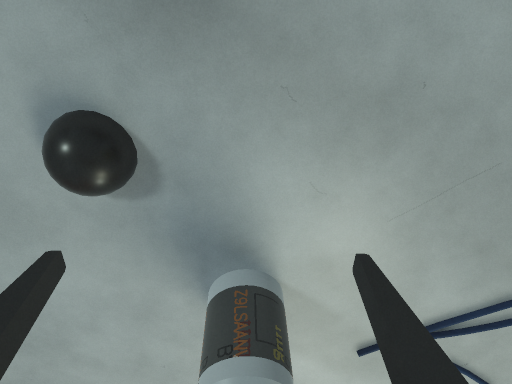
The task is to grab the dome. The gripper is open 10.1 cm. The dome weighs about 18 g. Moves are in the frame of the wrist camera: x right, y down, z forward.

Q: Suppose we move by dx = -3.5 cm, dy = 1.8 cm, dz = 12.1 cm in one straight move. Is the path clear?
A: No.

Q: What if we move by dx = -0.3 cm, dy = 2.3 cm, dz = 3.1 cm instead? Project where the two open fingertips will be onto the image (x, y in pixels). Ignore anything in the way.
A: [94, 298] and [327, 299]

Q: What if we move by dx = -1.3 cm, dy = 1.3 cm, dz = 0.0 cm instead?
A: [26, 295] and [318, 297]
